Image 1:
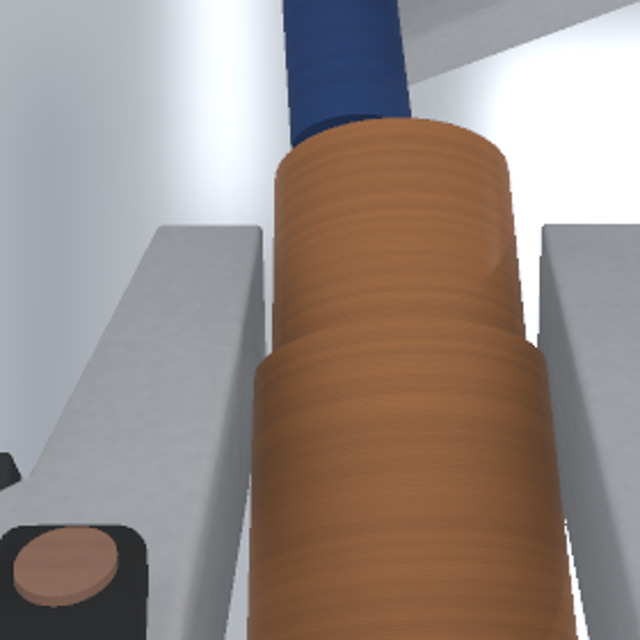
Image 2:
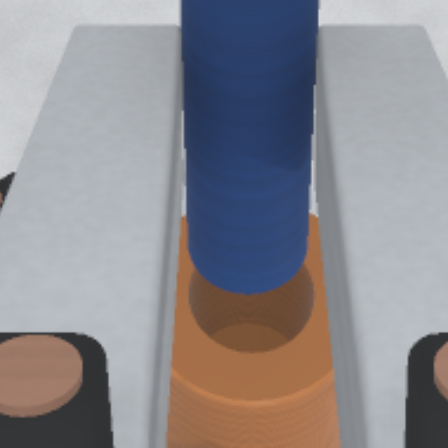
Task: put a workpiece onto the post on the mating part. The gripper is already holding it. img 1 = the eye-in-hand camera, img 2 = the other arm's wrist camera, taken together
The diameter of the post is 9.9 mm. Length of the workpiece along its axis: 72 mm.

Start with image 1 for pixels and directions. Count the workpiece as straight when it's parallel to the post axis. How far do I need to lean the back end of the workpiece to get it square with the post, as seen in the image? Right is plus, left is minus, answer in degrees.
3°

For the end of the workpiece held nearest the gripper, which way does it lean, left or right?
left

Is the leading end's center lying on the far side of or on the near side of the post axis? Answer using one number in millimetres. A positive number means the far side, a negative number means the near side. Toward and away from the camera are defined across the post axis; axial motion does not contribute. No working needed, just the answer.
+0.4

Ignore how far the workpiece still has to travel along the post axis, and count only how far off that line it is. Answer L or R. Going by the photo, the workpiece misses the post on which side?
R

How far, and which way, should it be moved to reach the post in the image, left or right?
2.8 mm left
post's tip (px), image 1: (353, 145)
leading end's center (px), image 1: (392, 176)
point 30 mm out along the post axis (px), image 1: (390, 543)
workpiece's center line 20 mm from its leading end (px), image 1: (403, 431)
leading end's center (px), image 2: (251, 292)
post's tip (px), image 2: (247, 240)
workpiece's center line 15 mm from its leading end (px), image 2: (247, 386)
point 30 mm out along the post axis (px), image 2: (246, 440)
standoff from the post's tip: 2.9 mm
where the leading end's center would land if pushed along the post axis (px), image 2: (251, 270)
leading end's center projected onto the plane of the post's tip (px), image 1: (388, 144)
